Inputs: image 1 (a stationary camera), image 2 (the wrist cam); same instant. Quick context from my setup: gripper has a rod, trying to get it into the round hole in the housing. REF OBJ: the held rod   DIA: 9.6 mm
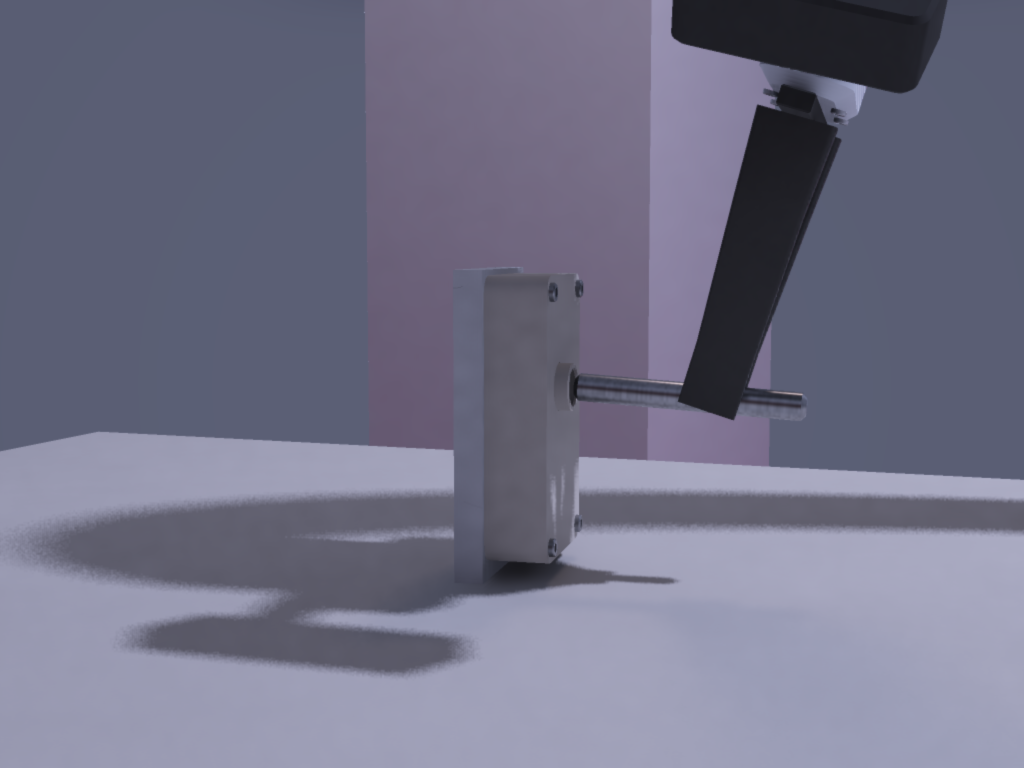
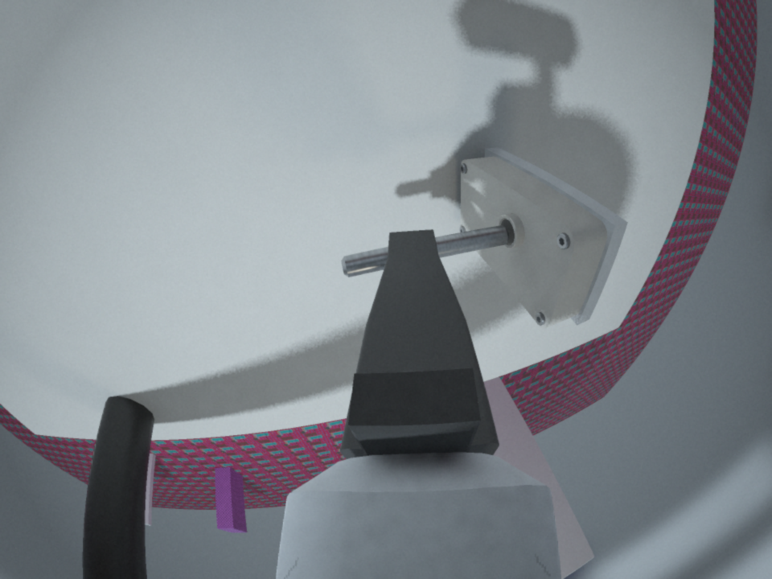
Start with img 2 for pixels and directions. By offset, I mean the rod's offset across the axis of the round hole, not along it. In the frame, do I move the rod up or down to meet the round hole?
up

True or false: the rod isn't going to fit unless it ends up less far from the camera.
True

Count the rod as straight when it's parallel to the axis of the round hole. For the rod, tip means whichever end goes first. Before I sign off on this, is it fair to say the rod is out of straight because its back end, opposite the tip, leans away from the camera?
Yes

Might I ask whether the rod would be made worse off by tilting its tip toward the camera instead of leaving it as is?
Yes

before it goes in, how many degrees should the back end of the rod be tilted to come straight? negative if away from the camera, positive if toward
+2.9°

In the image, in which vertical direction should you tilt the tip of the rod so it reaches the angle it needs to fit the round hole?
Up

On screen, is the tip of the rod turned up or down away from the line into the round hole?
down
